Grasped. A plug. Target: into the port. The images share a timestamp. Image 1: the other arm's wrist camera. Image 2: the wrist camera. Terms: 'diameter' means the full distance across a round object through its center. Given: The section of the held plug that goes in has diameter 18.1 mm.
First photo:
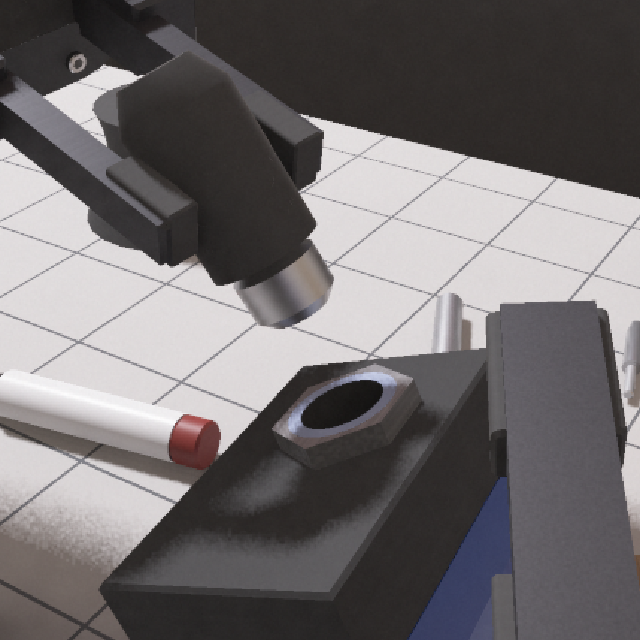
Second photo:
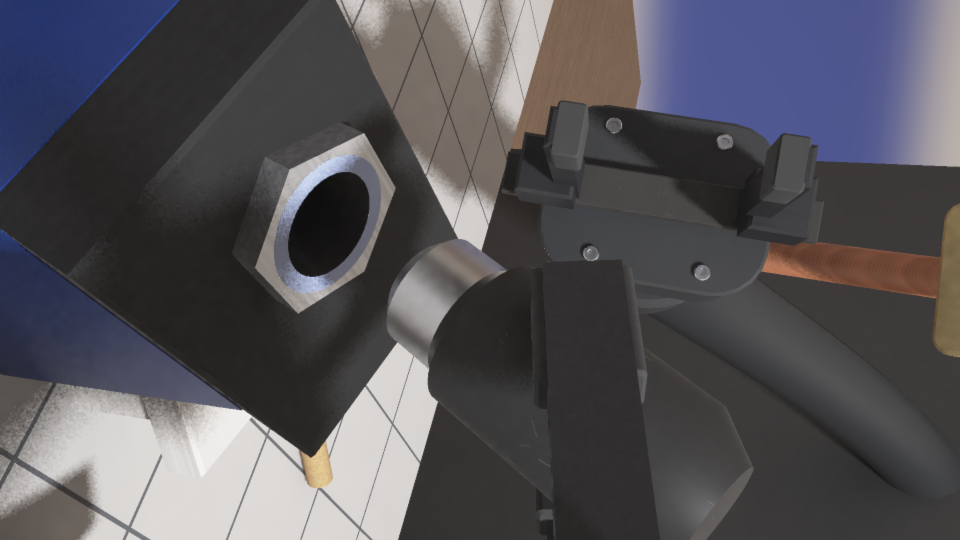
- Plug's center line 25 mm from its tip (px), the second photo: [545, 381]
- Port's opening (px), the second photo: [330, 225]
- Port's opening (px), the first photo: [342, 403]
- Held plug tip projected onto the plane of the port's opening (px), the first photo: [340, 398]
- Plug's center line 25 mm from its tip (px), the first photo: [235, 204]
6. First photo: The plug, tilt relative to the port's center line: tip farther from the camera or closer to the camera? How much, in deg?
4° closer
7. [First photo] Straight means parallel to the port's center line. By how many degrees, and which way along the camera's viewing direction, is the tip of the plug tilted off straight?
4° toward the camera
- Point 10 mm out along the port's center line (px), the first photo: [324, 363]
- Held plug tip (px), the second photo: [420, 281]
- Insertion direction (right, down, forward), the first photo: [0.33, 0.84, 0.43]
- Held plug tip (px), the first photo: [302, 311]
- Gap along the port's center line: 21.2 mm
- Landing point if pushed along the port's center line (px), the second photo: [318, 226]
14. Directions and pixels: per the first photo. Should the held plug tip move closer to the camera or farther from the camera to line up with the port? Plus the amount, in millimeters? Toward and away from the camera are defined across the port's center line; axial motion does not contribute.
2.8 mm closer
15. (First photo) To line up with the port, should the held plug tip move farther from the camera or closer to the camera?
Closer
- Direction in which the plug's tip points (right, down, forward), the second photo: [-0.71, -0.54, 0.45]
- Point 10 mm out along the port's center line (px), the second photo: [376, 249]
